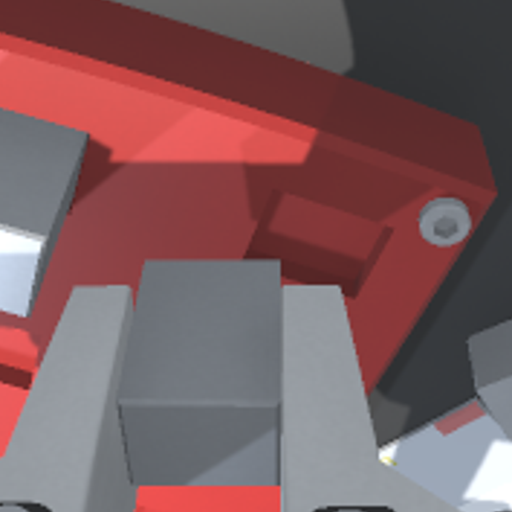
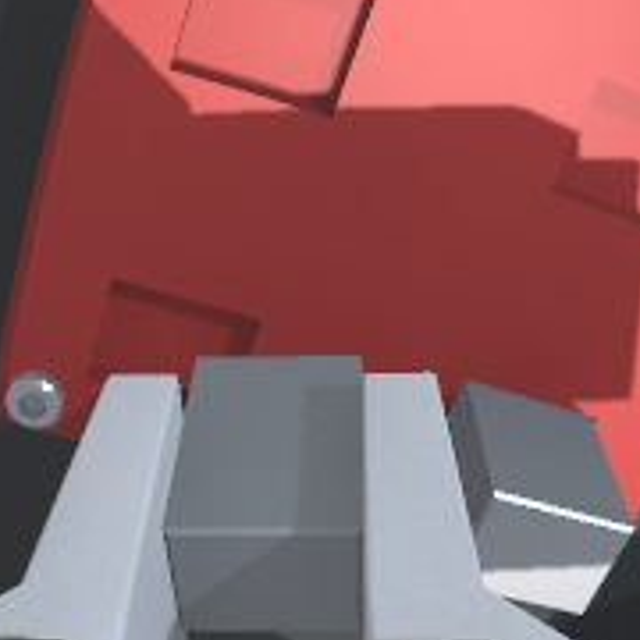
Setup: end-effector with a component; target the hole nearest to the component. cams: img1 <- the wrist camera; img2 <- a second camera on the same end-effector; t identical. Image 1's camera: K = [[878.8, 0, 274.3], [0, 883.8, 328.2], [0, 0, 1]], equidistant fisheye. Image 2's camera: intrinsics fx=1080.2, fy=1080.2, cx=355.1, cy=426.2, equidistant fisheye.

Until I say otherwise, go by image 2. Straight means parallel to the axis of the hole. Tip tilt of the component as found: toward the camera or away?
As found, the tip is tilted 6° toward the camera.
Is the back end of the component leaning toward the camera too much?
No
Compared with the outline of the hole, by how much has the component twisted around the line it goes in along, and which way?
Anticlockwise, 20°.
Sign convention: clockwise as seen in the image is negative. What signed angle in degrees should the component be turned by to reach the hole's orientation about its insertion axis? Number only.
-20
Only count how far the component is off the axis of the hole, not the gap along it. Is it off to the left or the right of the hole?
right
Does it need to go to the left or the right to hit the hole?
left
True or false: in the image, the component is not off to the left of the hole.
True
